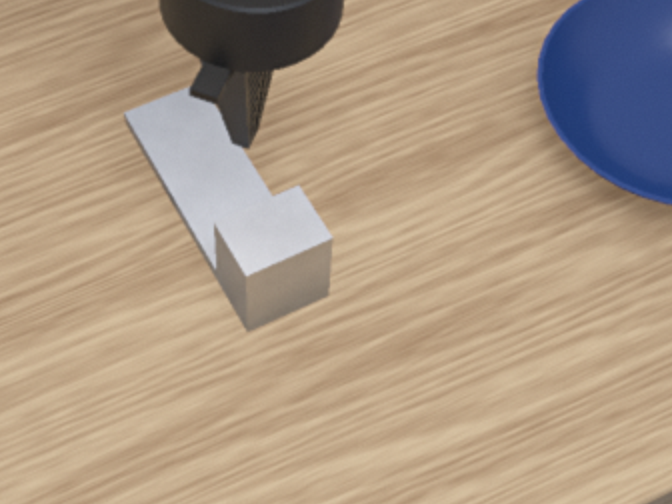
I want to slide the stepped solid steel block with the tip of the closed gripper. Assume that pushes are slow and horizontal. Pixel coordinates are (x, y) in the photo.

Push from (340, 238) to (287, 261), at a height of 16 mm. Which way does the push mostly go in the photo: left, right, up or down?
left

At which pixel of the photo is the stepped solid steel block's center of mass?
(248, 228)

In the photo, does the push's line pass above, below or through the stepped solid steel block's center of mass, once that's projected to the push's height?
Below it

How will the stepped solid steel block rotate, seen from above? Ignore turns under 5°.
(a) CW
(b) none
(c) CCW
a
